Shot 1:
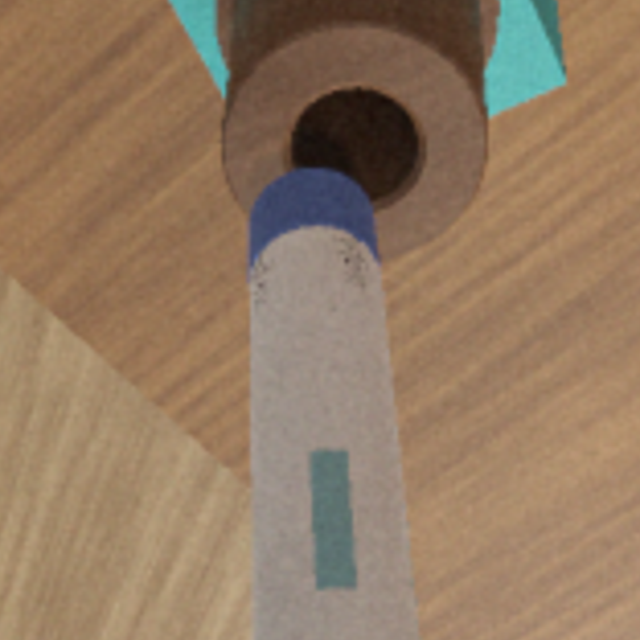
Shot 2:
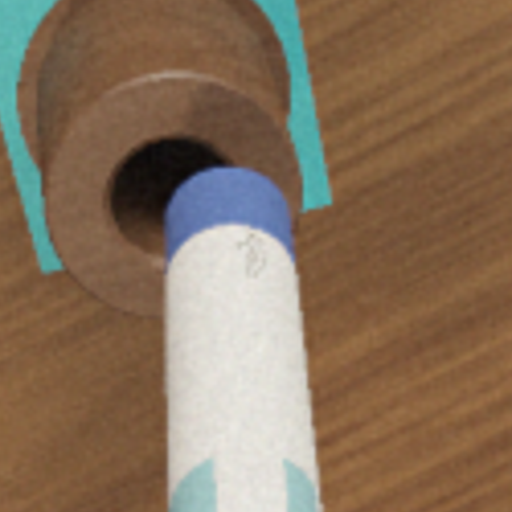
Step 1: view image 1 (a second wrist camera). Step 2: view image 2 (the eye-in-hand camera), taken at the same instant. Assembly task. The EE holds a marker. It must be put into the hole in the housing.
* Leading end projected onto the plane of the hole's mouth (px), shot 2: (218, 185)
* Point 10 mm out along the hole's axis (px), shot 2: (181, 245)
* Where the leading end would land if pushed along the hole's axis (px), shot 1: (313, 176)
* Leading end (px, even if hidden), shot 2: (227, 220)

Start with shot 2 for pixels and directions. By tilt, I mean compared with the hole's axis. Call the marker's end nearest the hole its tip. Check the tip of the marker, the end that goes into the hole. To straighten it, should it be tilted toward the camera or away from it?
Away from it

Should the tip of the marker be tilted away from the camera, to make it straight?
Yes
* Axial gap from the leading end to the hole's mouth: 8 mm
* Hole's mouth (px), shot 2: (173, 202)
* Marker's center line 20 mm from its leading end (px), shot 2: (233, 328)

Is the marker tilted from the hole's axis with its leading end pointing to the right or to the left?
Right

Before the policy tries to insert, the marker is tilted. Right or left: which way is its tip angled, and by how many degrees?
Right, 4.5 degrees
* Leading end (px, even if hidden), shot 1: (311, 222)
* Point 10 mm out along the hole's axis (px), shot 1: (353, 206)
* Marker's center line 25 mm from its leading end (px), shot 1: (319, 359)
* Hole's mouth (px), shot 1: (354, 151)

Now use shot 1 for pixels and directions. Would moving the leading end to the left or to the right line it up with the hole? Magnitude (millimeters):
4 mm right

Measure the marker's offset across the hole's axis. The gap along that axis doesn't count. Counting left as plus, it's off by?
4 mm
